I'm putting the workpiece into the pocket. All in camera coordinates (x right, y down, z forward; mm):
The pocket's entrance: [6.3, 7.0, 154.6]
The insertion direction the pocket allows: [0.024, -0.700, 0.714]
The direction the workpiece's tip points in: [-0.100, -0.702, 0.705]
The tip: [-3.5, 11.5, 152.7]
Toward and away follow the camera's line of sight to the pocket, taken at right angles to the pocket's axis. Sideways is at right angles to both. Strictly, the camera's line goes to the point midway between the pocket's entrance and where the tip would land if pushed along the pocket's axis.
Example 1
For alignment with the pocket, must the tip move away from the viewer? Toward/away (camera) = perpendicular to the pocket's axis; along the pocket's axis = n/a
No
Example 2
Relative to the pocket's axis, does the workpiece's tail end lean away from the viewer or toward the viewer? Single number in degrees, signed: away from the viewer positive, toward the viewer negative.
0
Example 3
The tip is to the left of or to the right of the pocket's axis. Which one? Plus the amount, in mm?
9.7 mm left
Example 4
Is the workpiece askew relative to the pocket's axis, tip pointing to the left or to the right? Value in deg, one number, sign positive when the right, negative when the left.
-7
